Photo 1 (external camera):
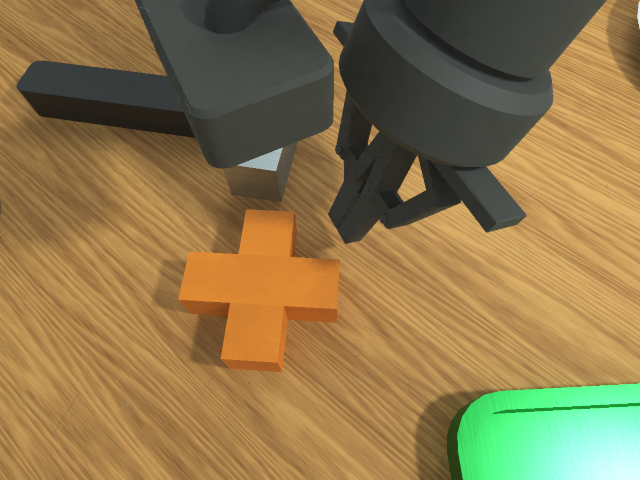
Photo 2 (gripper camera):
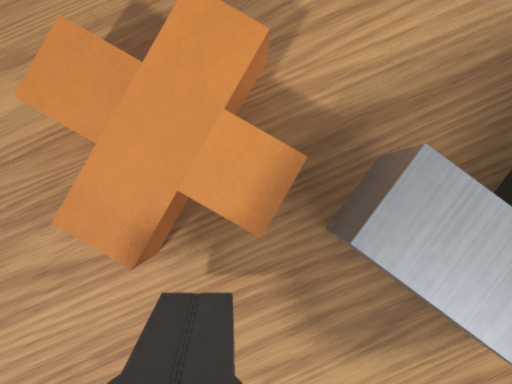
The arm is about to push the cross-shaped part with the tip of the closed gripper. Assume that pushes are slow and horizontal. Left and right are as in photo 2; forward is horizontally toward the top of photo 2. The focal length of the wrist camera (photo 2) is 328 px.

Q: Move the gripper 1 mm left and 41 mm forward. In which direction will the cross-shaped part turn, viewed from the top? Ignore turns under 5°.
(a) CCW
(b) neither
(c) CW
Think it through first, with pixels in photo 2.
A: The push goes from (198, 307) to (193, 162).
In photo 2, it goes mostly up.
The center of mass is at (170, 133). Projected to the push's height, it's at (164, 129).
The push's line passes right of the center of mass.
Pushing up, right of the center of mass, turns it counterclockwise.
Answer: a

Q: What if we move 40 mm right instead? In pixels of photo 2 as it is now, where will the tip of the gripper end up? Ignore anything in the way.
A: (341, 307)
